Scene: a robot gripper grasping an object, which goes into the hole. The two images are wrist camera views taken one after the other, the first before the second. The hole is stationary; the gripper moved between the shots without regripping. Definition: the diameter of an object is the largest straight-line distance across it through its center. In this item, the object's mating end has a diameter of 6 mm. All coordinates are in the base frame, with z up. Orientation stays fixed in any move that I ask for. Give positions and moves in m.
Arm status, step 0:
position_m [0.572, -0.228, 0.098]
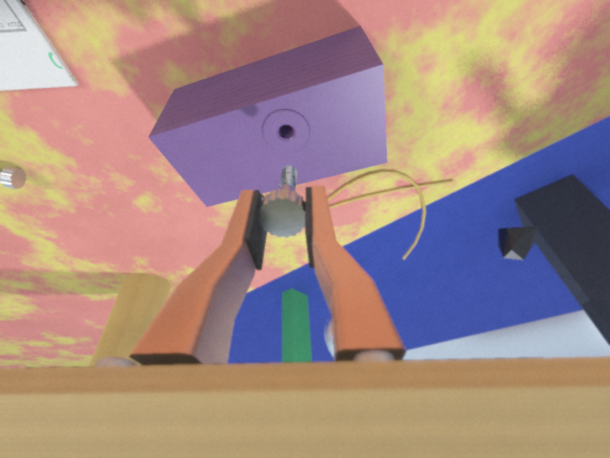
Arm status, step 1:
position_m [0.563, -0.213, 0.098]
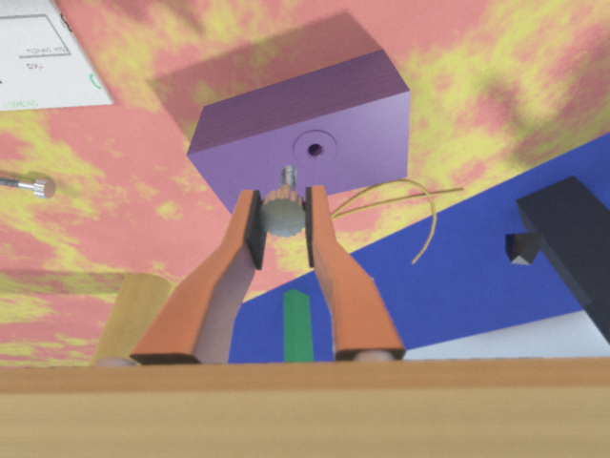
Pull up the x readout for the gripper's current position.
0.563 m
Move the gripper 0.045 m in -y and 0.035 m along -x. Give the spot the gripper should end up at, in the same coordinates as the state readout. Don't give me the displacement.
[0.528, -0.258, 0.098]
